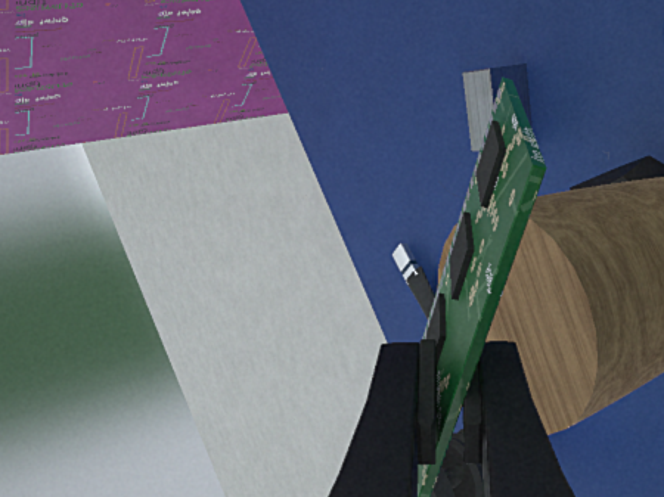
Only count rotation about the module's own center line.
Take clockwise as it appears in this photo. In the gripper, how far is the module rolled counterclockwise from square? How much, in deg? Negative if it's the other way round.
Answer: -16
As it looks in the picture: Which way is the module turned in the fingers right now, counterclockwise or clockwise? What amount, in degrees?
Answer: 16° clockwise
